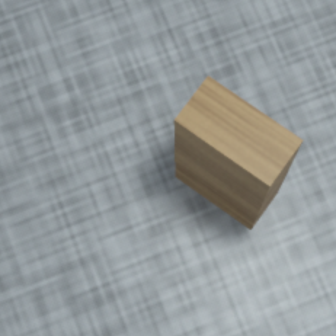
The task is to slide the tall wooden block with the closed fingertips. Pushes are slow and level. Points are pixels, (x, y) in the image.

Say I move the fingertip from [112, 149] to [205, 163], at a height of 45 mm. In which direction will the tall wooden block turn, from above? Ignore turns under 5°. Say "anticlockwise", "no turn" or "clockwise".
no turn
